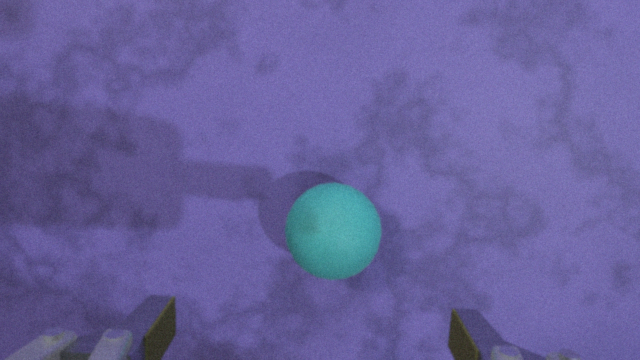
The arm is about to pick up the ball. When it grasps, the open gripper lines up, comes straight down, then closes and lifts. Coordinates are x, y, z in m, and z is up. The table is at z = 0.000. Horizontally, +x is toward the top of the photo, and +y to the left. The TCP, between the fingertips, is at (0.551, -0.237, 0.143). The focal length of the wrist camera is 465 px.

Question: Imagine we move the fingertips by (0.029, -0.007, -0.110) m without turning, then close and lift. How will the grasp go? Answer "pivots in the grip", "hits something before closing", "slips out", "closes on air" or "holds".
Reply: closes on air

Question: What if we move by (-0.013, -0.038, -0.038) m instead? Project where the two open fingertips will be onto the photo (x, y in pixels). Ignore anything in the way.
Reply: (302, 298) and (517, 308)

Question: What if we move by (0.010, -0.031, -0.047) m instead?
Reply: (286, 235) and (495, 244)

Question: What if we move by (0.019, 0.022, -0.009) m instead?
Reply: (112, 248) and (376, 259)

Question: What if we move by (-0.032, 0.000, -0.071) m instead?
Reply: (226, 304) and (405, 312)

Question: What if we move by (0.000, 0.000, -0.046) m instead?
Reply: (211, 260) and (419, 269)

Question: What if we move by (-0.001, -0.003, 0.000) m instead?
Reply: (184, 319) and (457, 331)

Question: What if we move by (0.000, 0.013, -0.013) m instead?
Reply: (150, 296) and (402, 307)

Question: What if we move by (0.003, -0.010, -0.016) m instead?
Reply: (219, 284) and (468, 295)
